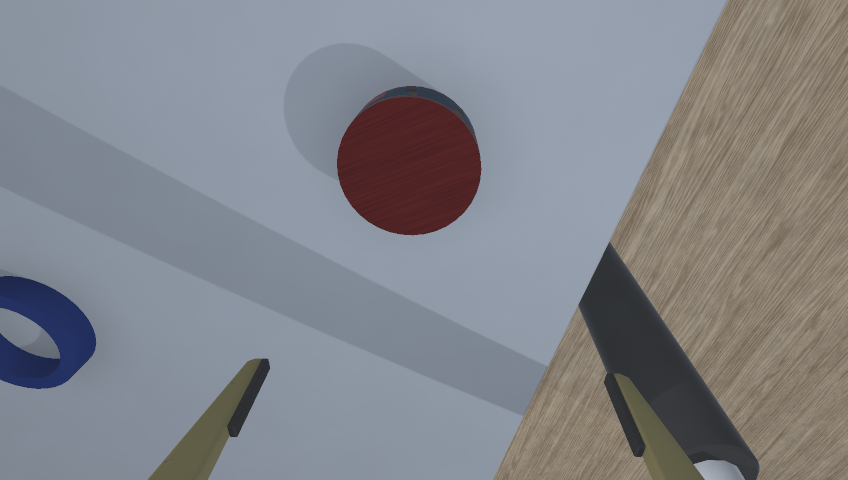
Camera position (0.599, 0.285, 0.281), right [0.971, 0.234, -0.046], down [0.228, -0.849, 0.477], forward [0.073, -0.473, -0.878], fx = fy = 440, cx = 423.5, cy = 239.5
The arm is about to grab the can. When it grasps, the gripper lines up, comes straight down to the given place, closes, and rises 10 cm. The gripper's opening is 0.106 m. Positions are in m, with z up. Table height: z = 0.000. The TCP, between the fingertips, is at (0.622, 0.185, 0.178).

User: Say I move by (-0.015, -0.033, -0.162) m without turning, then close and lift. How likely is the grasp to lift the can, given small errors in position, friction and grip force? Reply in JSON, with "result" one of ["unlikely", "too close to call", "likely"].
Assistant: {"result": "unlikely"}

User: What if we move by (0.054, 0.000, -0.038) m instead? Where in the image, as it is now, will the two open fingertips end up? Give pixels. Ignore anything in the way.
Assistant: (436, 323) and (703, 333)

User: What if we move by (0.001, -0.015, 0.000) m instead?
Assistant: (269, 396) and (587, 410)

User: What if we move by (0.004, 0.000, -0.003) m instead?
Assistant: (285, 359) and (614, 373)

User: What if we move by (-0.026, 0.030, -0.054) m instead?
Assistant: (256, 196) and (529, 204)
